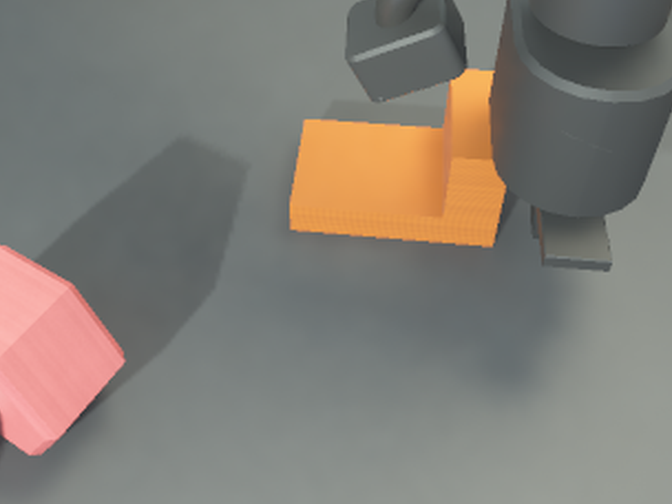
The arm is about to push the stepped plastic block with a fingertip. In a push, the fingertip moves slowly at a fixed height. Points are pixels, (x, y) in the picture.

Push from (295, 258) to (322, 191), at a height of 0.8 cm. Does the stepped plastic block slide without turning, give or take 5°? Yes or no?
No
